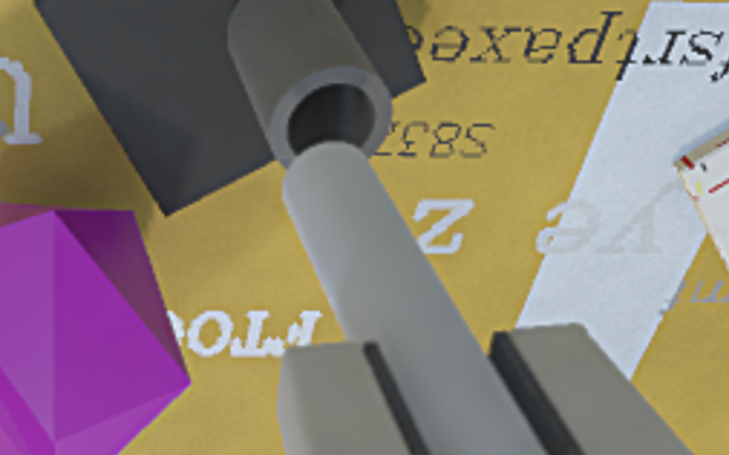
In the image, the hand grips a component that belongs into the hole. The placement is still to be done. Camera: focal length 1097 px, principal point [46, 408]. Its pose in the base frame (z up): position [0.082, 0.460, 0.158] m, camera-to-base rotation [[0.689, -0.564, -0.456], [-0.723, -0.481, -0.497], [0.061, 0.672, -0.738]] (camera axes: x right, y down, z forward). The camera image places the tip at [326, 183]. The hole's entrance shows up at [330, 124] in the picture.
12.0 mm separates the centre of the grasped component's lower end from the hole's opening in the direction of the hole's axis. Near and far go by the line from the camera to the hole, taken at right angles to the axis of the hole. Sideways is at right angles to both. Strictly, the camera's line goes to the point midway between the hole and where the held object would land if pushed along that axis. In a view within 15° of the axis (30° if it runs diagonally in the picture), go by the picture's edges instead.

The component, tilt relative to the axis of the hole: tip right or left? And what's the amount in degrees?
left, 1 degree
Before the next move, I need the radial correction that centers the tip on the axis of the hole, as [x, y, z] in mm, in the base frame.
[3.7, -1.0, 0.0]
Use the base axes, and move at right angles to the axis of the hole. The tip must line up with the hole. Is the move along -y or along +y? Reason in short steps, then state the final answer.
Move right ≈ 3.9 mm, along [0.97, -0.25, 0.00]
Move farther from the camera ≈ 0.1 mm, along [-0.25, -0.97, 0.00]
y: 3.9 × -0.25 + 0.1 × -0.97 = -1.1 mm
So: -y
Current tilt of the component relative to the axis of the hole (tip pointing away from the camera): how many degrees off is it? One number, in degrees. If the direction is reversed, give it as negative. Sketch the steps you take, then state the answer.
If it were straight, the component would be seen about 35° from end-on
It's seen about 33° from end-on
Its tail end leans 35 - 33 = 2° closer to the camera, so its tip points farther from the camera
So: 2
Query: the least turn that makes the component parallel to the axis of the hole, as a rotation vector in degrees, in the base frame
[1, -2, 0]
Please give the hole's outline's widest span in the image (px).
95 px
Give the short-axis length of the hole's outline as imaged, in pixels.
75 px
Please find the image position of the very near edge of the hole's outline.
[313, 90]
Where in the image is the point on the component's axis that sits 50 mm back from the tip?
[457, 433]
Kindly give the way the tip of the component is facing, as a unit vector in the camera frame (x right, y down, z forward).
[-0.06, -0.64, 0.76]
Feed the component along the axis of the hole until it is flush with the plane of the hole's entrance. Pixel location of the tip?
[305, 138]
